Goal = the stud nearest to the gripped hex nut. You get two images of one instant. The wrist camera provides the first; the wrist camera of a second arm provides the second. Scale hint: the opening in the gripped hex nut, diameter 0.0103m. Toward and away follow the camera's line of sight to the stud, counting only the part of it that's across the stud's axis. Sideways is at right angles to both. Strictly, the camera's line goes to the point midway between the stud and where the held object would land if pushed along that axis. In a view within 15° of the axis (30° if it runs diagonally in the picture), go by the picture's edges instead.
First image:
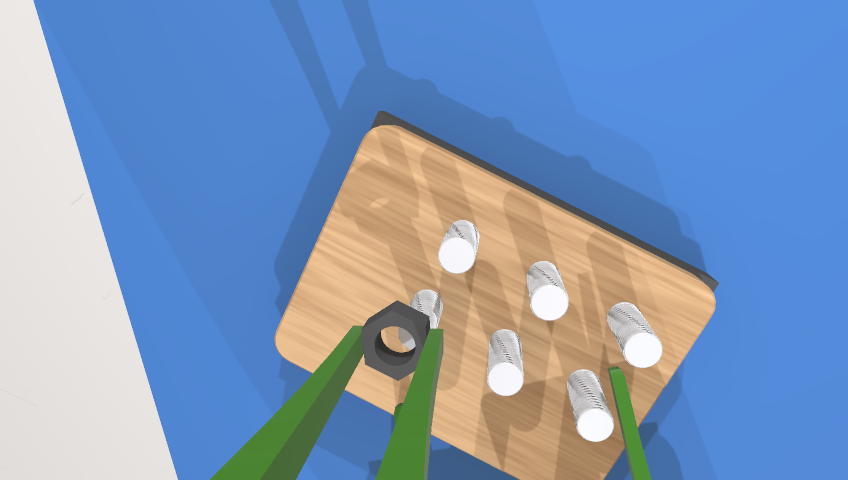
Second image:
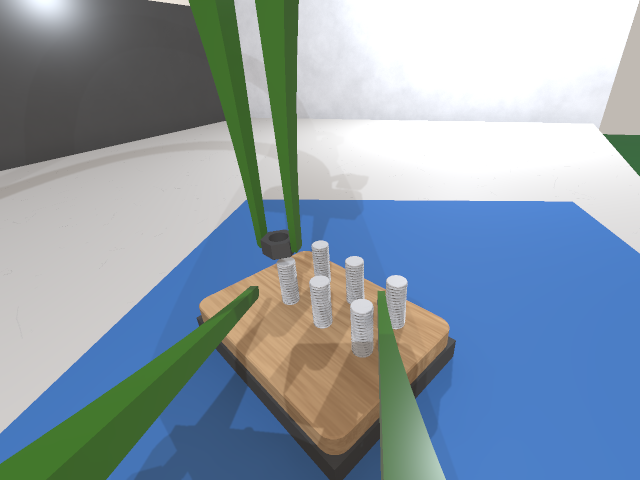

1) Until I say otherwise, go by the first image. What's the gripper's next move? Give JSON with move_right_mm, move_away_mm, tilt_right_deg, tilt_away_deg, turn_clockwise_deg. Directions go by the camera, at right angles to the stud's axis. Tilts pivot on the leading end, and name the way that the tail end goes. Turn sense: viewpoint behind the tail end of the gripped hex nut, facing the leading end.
{"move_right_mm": 3.8, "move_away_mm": 0.2, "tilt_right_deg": 0, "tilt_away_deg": 0, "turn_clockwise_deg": 0}
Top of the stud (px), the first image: (415, 334)
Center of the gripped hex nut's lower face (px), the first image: (400, 333)
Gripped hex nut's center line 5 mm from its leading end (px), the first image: (397, 340)
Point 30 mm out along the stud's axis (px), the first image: (396, 383)
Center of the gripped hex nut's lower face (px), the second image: (280, 251)
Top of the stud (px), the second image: (285, 261)
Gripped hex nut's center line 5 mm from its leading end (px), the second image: (279, 243)
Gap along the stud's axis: 4 mm
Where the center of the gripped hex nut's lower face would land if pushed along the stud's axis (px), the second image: (281, 258)
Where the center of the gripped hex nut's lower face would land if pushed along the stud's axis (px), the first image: (403, 327)

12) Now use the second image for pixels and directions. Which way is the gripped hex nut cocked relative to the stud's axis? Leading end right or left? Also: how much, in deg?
0°
